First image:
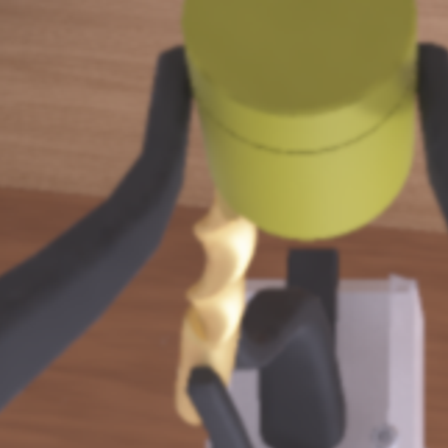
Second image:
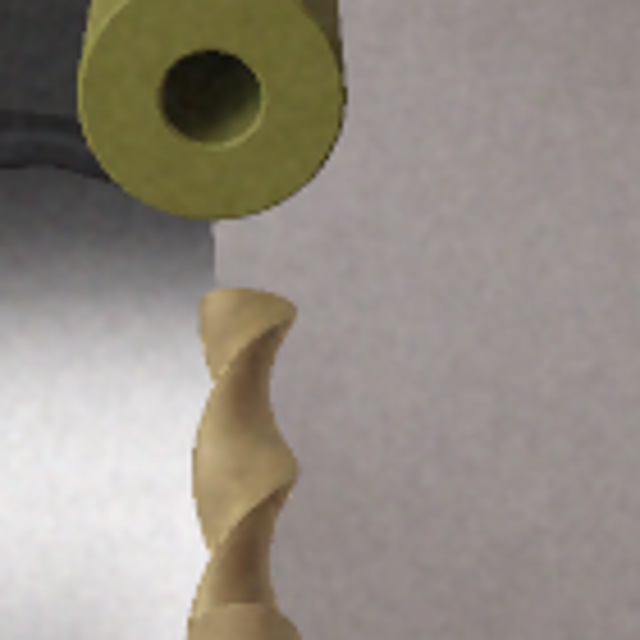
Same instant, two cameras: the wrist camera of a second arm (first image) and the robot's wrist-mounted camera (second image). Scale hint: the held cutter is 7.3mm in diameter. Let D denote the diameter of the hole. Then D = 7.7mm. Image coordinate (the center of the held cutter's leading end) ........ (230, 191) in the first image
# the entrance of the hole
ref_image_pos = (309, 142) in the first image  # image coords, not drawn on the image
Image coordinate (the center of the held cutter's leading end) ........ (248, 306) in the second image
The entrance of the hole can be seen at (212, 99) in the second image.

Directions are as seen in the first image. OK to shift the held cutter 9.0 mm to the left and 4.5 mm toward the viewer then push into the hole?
No. That move goes the wrong way. Swing the held cutter's back end 8 degrees to the right, pivoting on its leading end. Shift the held cutter 9.0 mm to the right and 4.5 mm toward the viewer. Then guide it straight in.
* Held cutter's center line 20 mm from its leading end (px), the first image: (219, 268)
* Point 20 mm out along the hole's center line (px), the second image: (208, 204)
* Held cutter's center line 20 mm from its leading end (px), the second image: (245, 479)
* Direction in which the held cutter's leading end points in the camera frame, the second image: [0.00, -0.58, 0.82]
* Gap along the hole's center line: 16.7 mm
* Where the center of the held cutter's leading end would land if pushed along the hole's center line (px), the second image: (248, 213)
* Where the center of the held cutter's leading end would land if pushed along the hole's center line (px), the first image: (217, 115)
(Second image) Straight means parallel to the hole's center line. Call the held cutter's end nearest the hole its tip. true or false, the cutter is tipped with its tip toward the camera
true
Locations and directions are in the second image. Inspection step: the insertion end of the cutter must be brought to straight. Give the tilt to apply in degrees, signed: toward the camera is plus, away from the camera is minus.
-9°
